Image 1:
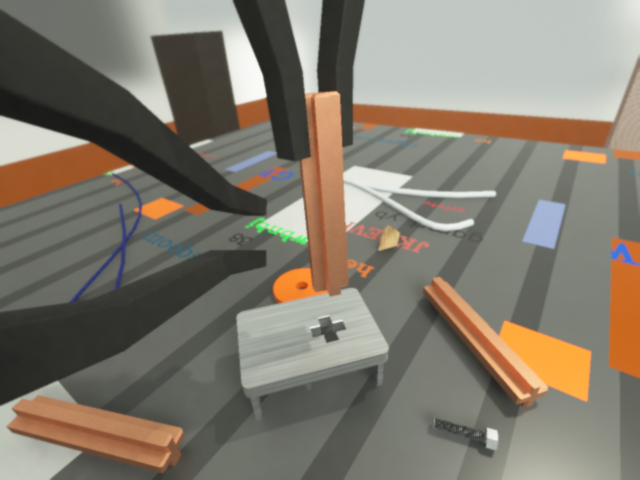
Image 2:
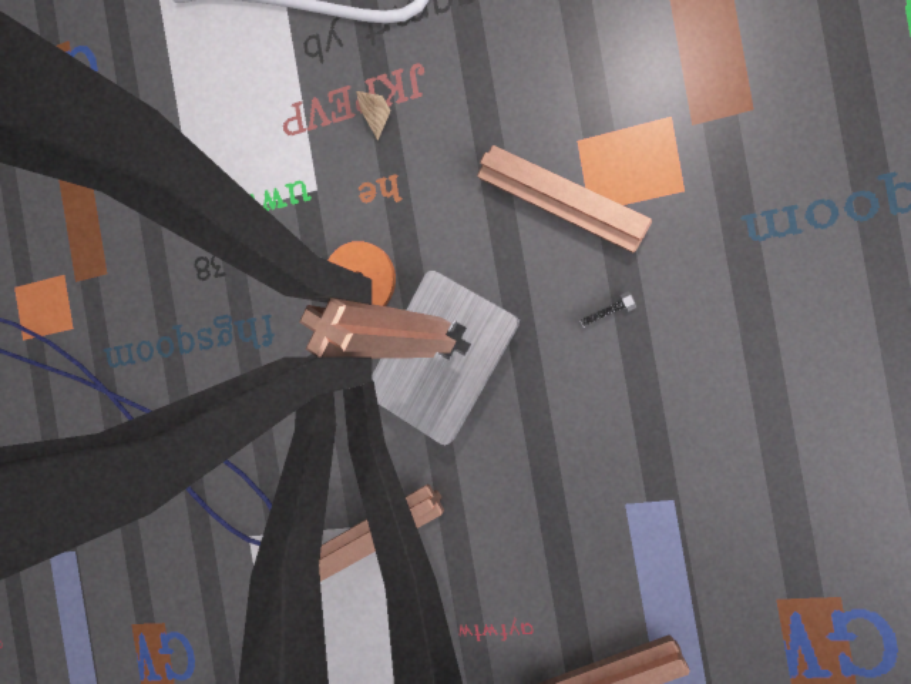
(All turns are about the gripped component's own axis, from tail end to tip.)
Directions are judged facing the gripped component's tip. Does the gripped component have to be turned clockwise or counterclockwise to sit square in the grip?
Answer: clockwise
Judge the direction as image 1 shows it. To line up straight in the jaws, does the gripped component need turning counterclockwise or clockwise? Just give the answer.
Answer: counterclockwise
